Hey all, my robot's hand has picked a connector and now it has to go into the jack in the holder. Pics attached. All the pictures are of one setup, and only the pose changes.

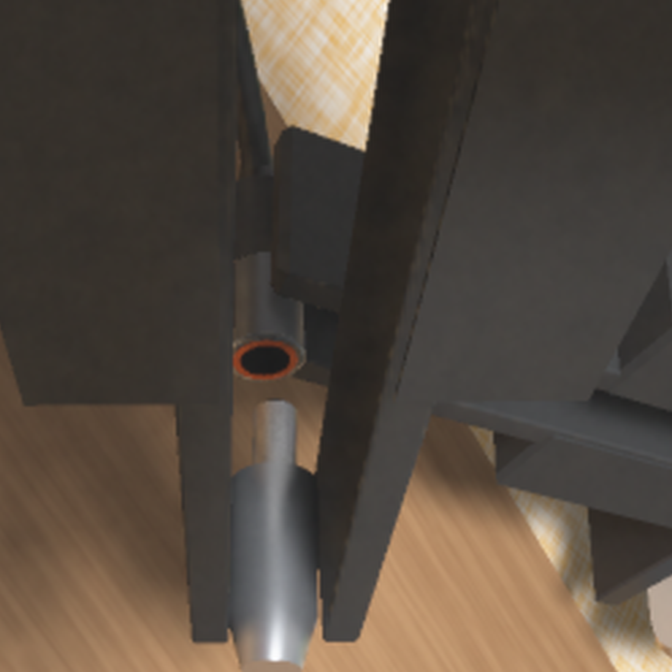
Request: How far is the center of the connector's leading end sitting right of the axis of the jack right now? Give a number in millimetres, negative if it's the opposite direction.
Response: 1.1

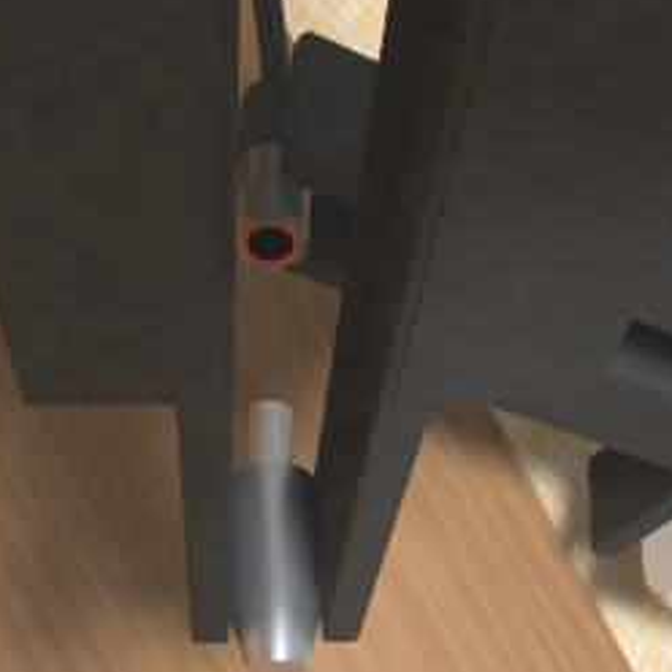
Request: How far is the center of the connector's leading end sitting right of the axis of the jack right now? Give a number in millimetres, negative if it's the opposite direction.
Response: 0.7

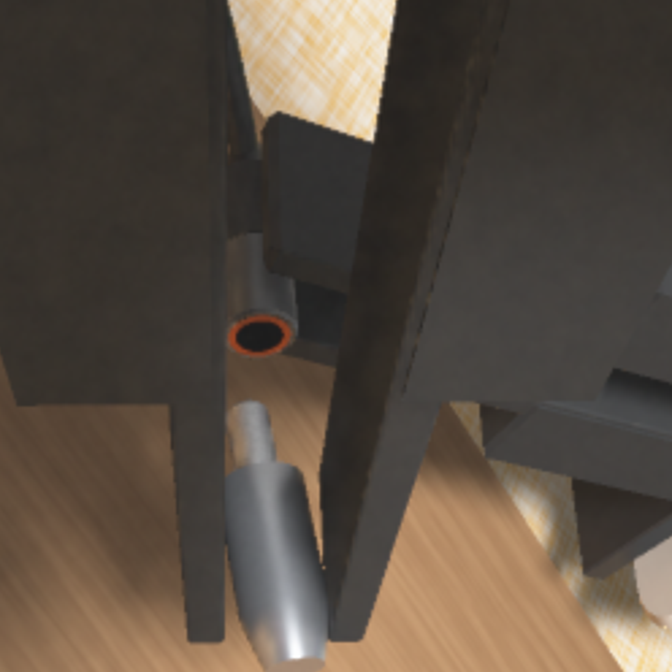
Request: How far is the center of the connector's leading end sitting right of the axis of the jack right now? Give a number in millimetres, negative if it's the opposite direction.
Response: -2.4

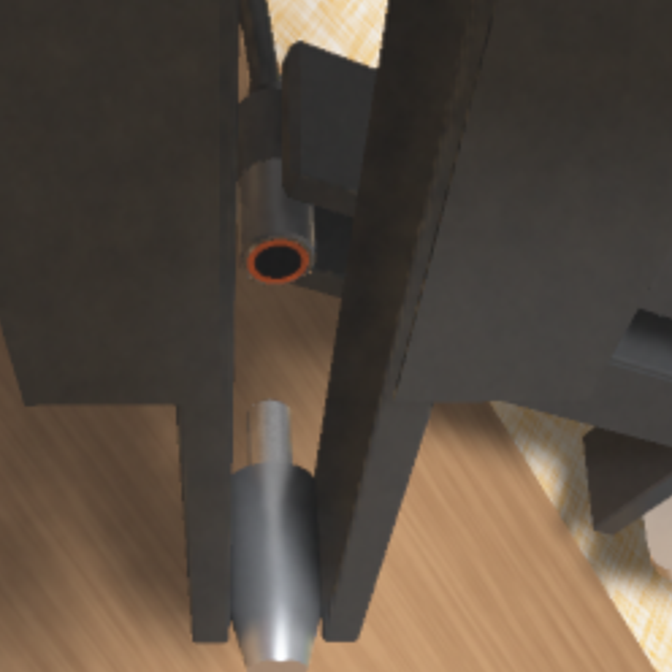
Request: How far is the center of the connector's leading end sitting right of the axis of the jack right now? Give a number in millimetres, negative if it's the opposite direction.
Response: -2.3

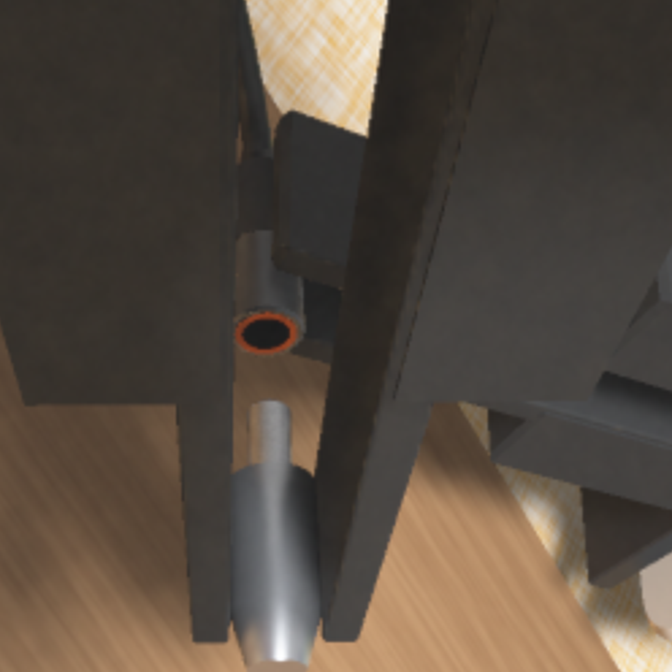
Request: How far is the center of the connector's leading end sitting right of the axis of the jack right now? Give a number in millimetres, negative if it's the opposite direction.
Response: 0.0

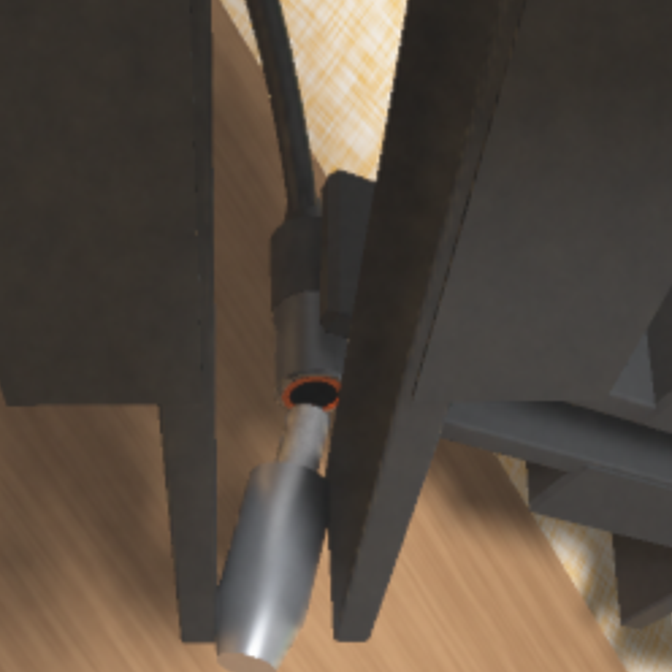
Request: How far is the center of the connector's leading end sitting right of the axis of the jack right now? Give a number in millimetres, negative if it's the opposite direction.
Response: -0.5

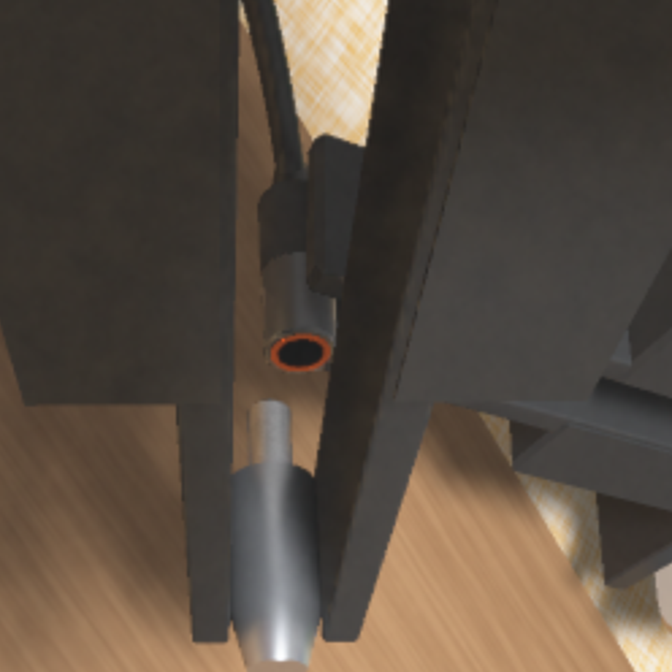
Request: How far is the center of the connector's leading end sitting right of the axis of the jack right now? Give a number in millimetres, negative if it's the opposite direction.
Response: -4.4

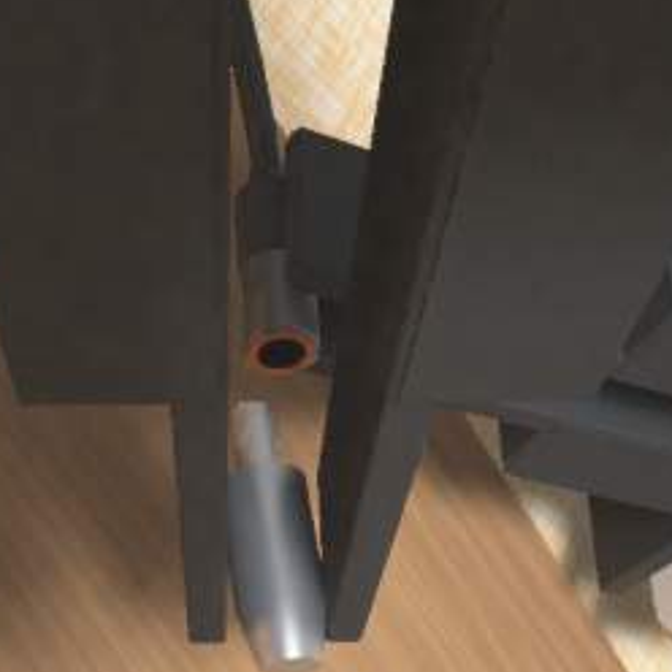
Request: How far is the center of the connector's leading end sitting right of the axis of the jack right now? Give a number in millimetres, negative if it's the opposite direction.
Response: -4.4
